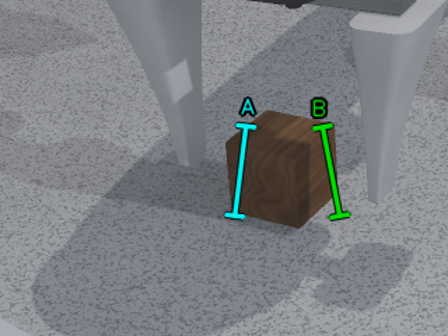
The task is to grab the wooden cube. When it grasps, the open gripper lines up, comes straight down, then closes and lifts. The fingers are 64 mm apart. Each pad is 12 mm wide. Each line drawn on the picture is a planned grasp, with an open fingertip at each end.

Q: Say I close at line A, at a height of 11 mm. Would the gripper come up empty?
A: Yes.
